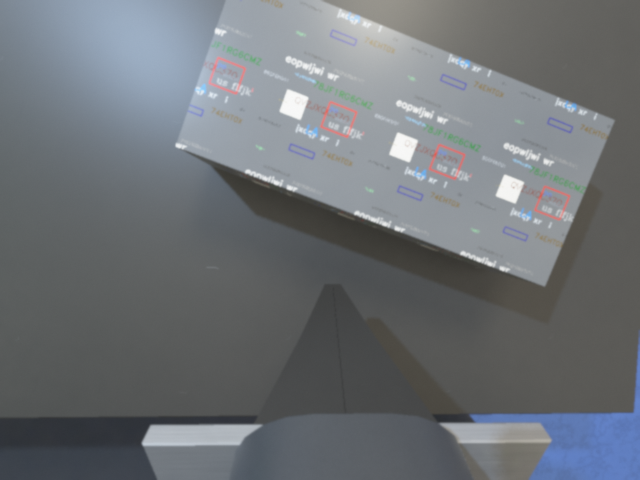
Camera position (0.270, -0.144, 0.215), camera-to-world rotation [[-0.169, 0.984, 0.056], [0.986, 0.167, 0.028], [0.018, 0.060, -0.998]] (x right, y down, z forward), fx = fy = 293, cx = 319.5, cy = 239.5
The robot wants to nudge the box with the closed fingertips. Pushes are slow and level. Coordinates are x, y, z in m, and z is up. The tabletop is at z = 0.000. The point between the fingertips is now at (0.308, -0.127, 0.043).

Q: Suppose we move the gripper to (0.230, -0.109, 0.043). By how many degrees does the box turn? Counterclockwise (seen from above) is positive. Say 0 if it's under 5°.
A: 0

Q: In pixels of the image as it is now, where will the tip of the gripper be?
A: (384, 165)

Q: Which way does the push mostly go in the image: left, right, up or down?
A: up

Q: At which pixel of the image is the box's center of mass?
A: (385, 145)
